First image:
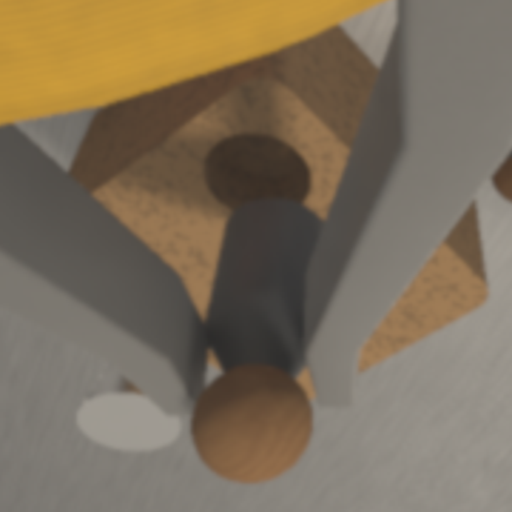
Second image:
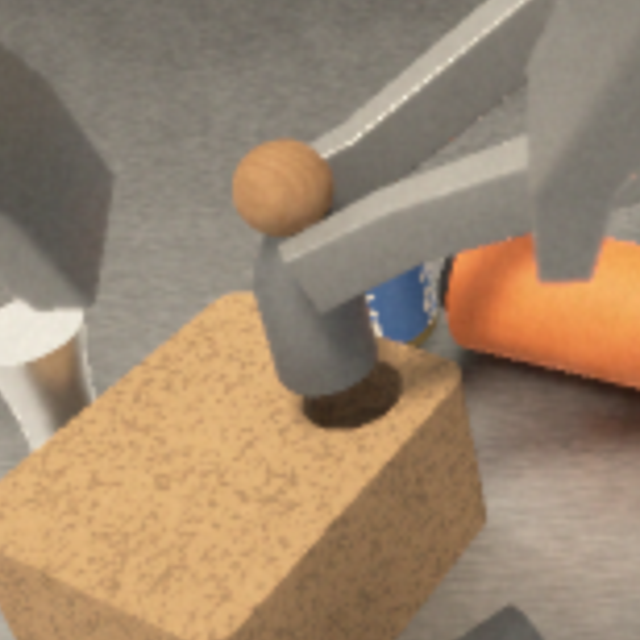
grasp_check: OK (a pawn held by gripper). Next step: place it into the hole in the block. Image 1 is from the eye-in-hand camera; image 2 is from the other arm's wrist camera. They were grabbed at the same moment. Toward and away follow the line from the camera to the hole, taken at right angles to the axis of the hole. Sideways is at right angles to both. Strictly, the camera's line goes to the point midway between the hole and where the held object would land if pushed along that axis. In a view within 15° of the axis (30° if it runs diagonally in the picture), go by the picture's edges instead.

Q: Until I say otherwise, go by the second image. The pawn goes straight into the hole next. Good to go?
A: Not yet. Shift the pawn 0.30 cm to the right and 0.47 cm further from the camera. Then slide it straight in.
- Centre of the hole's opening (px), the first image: (258, 177)
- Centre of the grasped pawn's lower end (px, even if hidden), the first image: (278, 237)
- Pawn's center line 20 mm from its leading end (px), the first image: (267, 319)
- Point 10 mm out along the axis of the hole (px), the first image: (252, 211)
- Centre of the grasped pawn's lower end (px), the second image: (328, 362)
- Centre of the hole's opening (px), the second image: (353, 393)
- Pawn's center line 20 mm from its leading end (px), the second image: (307, 280)
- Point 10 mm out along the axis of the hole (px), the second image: (343, 355)
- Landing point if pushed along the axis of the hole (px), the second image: (341, 414)
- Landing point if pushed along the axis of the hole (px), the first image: (284, 191)
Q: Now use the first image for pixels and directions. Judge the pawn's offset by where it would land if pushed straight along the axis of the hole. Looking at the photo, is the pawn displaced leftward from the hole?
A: No
